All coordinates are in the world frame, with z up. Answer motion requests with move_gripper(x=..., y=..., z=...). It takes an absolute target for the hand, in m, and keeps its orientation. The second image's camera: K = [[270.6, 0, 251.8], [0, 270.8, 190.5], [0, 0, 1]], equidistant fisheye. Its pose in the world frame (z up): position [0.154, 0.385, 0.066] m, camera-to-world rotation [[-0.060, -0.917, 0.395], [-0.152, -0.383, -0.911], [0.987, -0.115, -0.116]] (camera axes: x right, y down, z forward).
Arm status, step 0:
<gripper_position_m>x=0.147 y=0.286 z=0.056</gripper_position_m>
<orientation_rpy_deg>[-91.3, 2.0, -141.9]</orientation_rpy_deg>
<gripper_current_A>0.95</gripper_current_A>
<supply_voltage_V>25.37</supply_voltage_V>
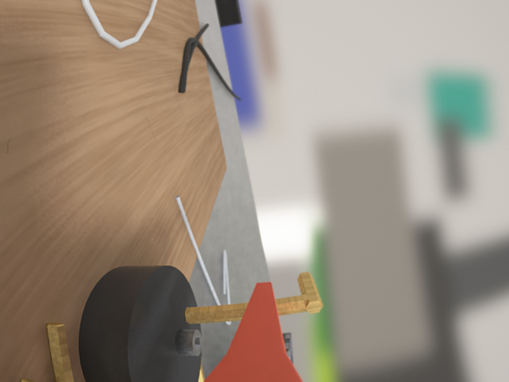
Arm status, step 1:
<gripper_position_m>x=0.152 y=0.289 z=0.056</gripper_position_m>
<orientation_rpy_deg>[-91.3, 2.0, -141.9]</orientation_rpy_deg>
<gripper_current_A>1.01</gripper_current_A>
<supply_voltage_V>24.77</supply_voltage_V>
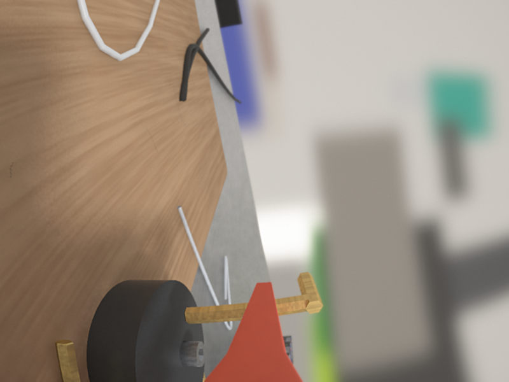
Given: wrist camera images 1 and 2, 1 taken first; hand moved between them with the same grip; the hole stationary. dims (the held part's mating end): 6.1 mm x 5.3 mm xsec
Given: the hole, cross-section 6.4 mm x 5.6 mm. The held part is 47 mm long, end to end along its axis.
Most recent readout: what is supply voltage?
24.77 V

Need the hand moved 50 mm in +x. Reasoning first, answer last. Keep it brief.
Now at x=0.152 y=0.289 z=0.056
Move by x=0.050 y=0.000 z=0.000
x: 0.152 + 0.050 = 0.202
y: 0.289 + 0.000 = 0.289
z: 0.056 + 0.000 = 0.056
Final answer: move_gripper(x=0.202, y=0.289, z=0.056)
